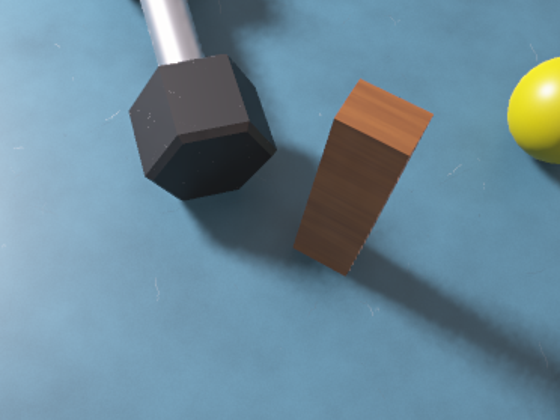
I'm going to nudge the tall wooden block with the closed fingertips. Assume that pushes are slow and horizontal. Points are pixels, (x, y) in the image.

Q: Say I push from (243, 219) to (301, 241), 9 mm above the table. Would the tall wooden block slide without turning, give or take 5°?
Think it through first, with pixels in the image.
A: In the image, it goes mostly right.
The center of mass is at (351, 191). Projected to the push's height, it's at (332, 237).
The push's line passes below the center of mass.
Pushing right, below the center of mass, turns it counterclockwise.
Answer: No.
